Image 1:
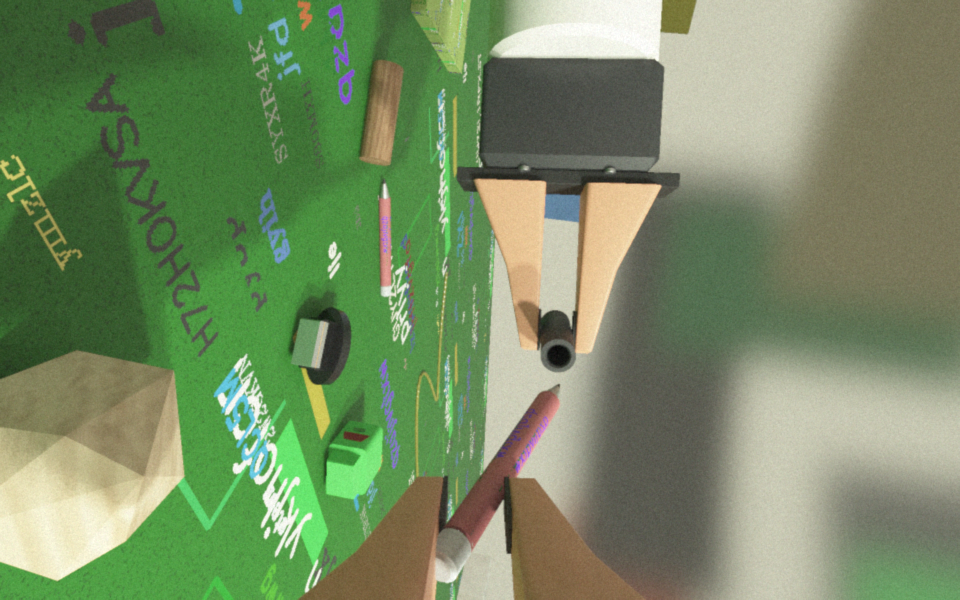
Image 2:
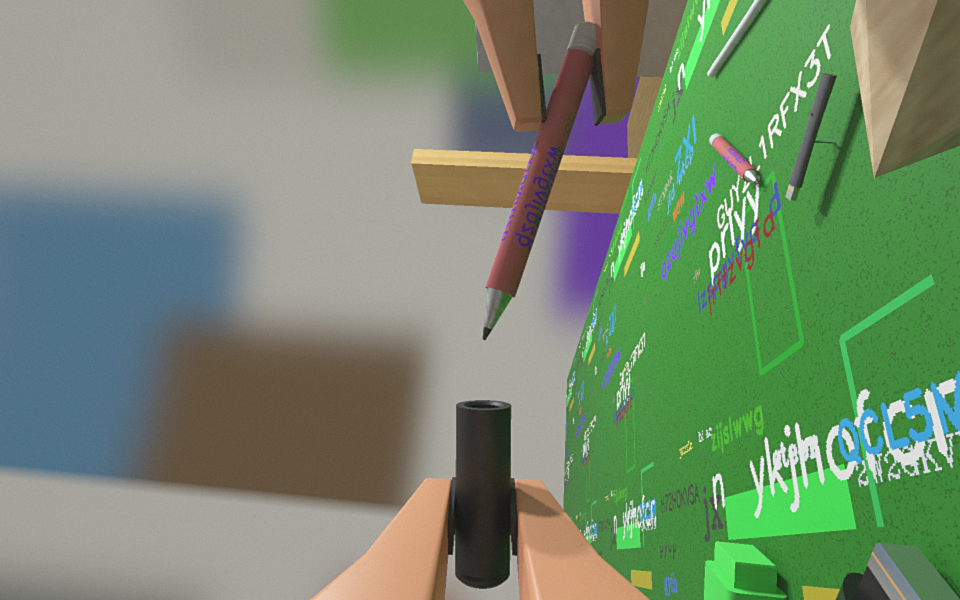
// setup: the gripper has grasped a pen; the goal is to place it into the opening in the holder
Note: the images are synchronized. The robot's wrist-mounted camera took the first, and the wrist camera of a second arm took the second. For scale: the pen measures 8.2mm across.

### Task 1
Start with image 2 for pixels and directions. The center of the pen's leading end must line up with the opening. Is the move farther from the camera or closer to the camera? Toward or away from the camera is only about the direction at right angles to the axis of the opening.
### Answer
Closer
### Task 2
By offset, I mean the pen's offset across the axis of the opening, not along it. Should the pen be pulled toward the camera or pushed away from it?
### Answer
pulled
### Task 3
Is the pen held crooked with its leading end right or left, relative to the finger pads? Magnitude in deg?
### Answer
24° left
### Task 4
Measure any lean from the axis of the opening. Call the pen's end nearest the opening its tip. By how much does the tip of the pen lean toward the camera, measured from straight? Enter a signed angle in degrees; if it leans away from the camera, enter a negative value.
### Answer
5°
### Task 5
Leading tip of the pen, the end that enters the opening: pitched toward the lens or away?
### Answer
Toward the lens
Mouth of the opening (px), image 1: (558, 356)
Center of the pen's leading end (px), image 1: (559, 384)
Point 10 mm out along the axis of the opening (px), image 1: (559, 365)
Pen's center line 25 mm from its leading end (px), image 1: (536, 419)
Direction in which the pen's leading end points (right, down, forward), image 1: [0.42, -0.30, 0.86]
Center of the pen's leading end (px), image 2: (483, 340)
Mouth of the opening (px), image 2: (483, 404)
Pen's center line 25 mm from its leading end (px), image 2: (514, 249)
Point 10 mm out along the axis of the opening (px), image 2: (484, 364)
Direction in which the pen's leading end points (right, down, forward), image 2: [-0.32, 0.94, -0.10]
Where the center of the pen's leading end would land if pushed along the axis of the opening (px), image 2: (483, 401)
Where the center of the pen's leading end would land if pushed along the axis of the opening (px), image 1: (557, 368)
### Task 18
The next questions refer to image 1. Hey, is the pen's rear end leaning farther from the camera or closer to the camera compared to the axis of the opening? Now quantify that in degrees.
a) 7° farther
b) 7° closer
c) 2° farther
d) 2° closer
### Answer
c
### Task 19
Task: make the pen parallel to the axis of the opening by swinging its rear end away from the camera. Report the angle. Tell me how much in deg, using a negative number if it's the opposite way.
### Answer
-2
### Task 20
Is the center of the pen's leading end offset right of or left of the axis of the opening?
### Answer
Left
